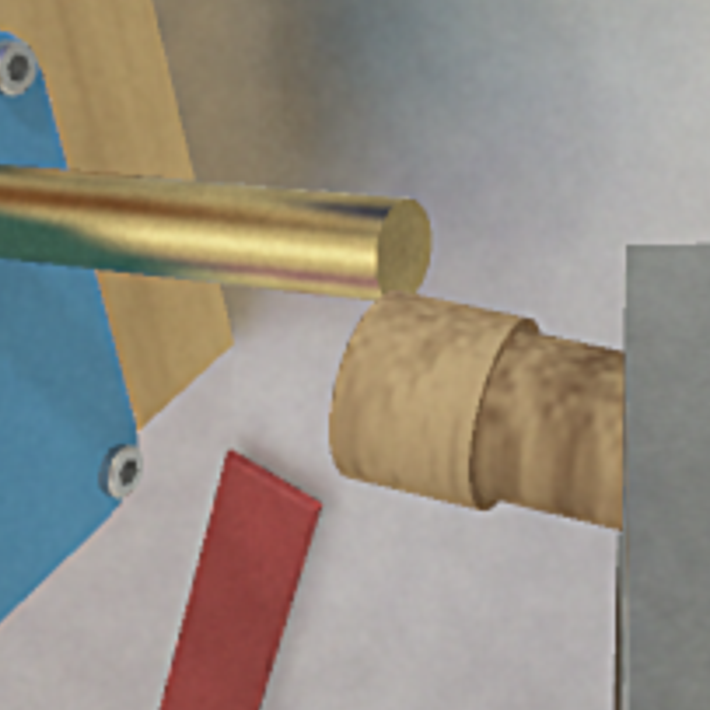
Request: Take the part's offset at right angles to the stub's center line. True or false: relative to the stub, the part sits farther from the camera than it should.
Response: False

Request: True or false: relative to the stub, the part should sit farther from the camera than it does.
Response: True

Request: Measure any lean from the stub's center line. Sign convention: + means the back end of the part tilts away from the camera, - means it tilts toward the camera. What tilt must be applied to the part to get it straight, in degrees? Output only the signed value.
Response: -9

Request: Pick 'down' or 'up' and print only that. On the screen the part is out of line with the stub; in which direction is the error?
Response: down

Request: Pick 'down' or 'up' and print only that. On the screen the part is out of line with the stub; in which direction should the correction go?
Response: up

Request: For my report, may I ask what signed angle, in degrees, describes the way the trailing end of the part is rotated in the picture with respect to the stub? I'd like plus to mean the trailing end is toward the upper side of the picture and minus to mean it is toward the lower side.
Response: -5°

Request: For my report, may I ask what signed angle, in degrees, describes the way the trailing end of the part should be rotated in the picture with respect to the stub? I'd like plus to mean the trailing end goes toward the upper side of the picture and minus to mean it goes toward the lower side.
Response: +5°
